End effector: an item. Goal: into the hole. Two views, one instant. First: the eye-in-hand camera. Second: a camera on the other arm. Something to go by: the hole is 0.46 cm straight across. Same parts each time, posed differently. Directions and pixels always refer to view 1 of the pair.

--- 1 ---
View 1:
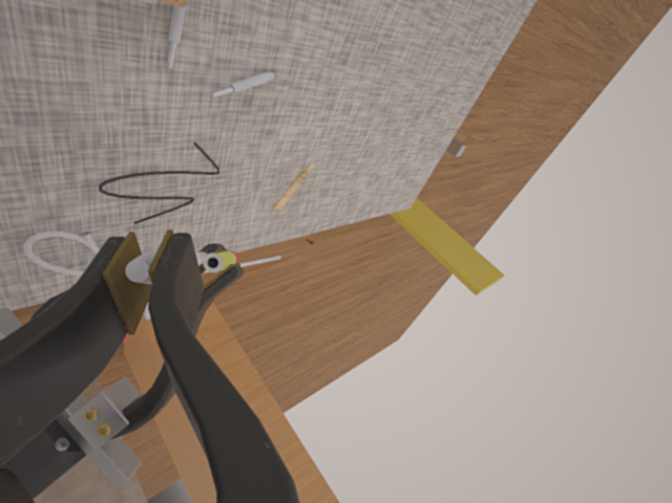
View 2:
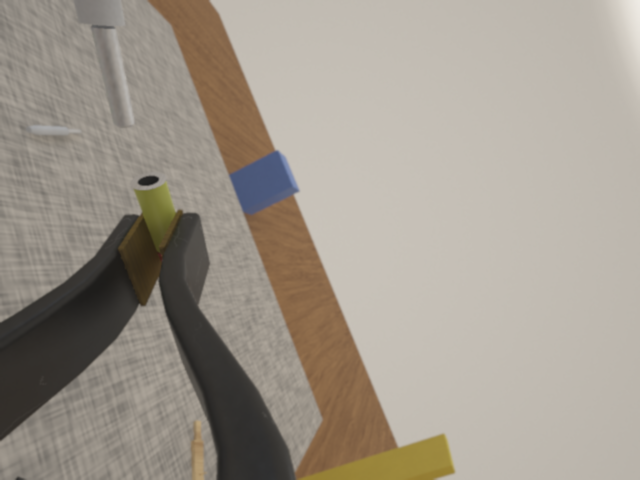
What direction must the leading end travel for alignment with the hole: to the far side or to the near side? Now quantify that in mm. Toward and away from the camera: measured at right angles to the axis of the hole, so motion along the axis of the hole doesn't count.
1 mm to the far side
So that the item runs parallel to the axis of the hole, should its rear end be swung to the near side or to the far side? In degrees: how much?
8° to the far side
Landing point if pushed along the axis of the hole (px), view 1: (214, 255)
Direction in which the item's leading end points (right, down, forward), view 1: [-0.12, -0.03, 0.99]
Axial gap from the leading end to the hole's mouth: 12 mm

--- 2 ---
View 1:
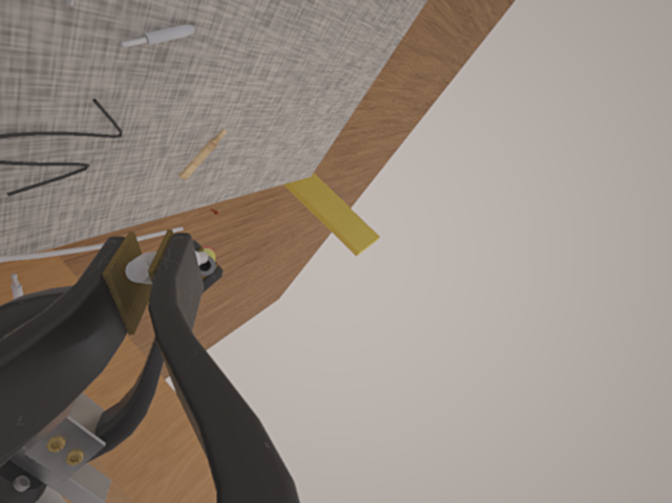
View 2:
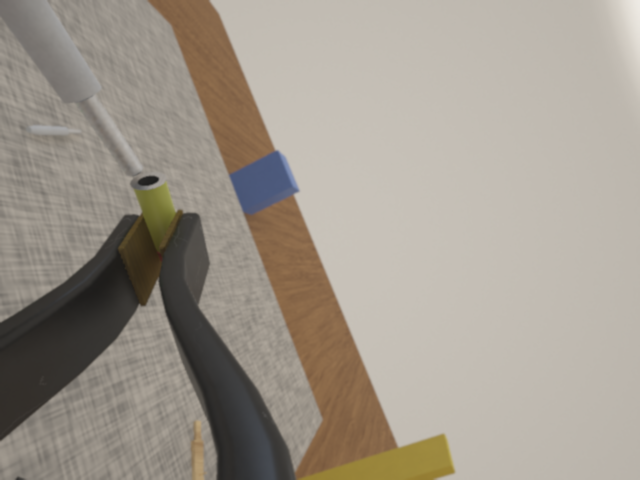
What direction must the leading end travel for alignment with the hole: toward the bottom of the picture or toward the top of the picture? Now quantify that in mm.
3 mm down
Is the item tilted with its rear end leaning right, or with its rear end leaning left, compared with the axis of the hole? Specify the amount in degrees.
11° left
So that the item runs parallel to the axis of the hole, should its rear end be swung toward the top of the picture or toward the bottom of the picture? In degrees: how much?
7° down
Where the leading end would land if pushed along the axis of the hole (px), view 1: (202, 256)
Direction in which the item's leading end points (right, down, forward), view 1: [-0.12, -0.03, 0.99]
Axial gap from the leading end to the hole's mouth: 1 mm

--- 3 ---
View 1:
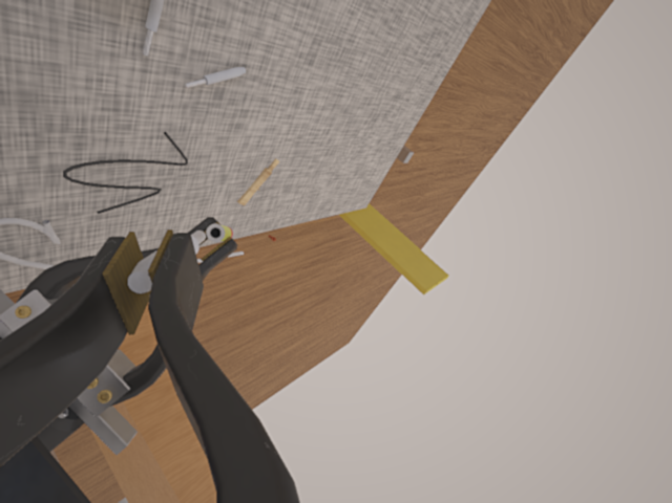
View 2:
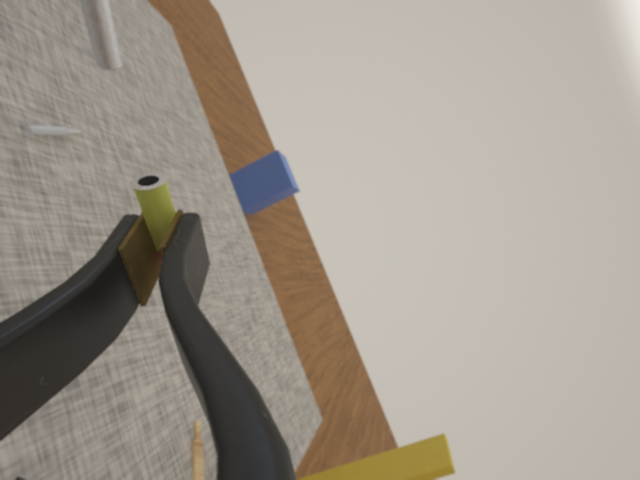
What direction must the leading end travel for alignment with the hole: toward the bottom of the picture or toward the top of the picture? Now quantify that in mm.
1 mm up
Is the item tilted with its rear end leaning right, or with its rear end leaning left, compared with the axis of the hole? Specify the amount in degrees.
1° right
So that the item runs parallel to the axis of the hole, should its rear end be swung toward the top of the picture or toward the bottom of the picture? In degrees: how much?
11° up
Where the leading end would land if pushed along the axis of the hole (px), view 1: (214, 236)
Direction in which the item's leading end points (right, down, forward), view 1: [-0.13, -0.22, 0.97]
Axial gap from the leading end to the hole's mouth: 24 mm

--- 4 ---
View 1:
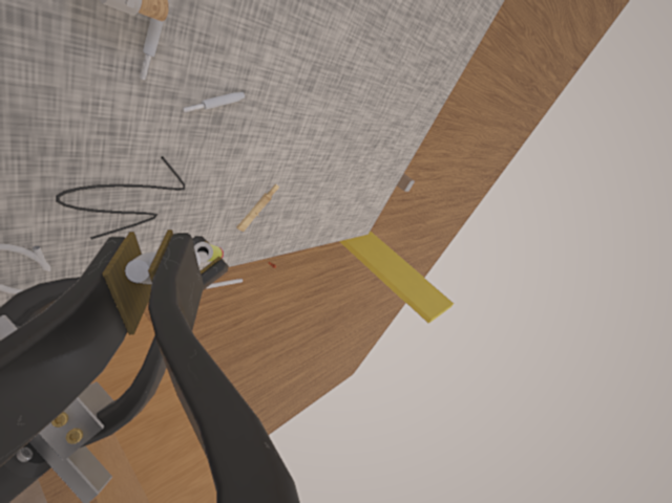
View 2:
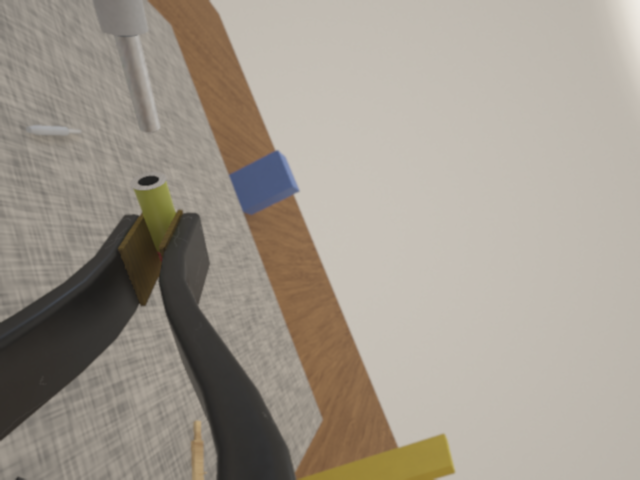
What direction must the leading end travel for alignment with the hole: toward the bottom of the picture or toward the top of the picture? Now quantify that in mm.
2 mm up
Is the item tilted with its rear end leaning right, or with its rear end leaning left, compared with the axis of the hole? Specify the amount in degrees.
0°
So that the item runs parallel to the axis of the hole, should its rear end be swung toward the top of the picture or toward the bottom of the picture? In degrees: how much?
5° up
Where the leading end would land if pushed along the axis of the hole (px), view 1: (210, 258)
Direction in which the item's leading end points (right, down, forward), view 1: [-0.12, -0.03, 0.99]
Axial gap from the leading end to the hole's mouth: 12 mm

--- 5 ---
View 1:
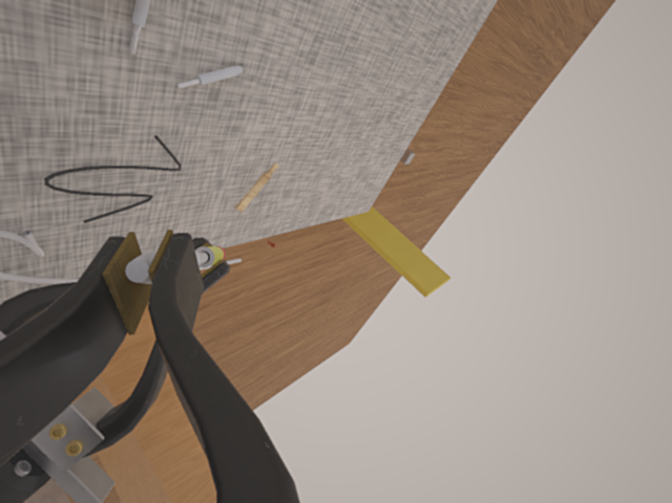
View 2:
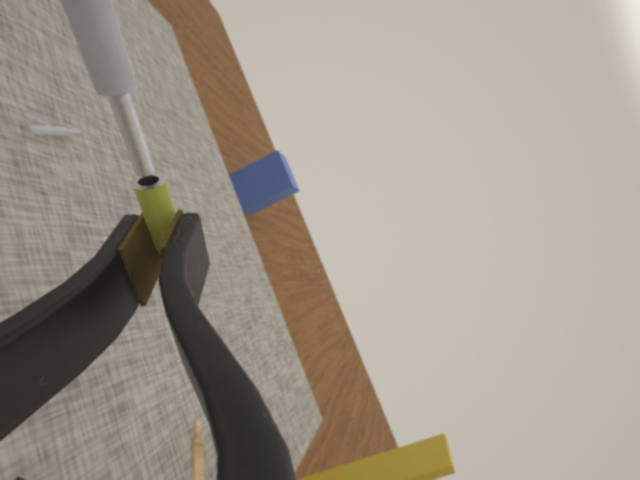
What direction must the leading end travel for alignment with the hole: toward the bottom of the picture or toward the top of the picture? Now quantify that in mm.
0 mm
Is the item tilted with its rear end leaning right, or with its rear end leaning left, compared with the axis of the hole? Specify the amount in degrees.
0°
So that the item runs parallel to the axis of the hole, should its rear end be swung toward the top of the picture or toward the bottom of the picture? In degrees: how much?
0°
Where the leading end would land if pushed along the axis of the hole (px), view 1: (203, 257)
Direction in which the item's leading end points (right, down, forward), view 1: [-0.12, -0.03, 0.99]
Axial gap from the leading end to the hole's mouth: 2 mm
